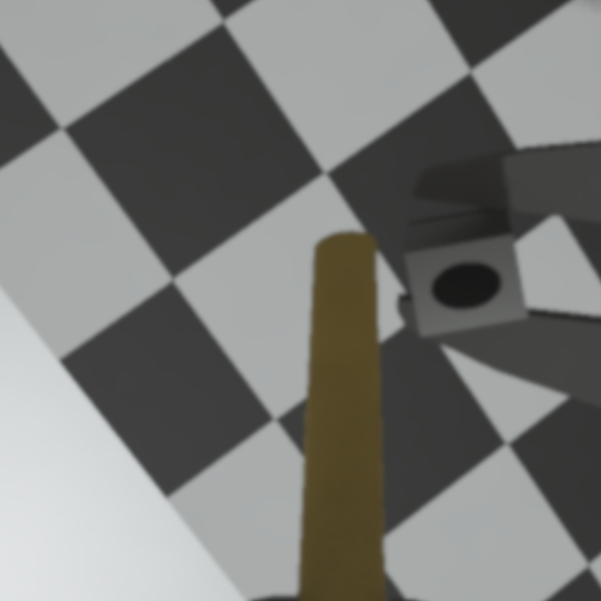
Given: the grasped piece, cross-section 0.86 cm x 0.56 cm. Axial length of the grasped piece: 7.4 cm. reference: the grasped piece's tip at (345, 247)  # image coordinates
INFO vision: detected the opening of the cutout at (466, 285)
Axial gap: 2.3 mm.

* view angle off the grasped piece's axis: 35 degrees
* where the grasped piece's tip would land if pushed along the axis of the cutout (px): (346, 243)
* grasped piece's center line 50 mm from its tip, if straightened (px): (310, 382)
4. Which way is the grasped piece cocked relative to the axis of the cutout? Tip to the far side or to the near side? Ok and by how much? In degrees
near side, 20 degrees
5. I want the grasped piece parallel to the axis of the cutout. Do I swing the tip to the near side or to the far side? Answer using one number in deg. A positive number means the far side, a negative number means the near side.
20
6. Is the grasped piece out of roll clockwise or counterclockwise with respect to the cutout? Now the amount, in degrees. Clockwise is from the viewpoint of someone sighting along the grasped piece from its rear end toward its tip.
clockwise, 1 degree
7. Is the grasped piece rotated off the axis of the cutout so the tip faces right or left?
left
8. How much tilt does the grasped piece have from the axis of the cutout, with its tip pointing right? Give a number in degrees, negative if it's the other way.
-4
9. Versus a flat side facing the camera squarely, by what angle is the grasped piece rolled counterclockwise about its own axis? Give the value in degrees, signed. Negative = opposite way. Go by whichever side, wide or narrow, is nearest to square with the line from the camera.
12
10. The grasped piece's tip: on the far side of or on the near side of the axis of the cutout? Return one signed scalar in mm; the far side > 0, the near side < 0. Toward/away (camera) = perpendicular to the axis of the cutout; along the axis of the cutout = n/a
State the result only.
-4.8
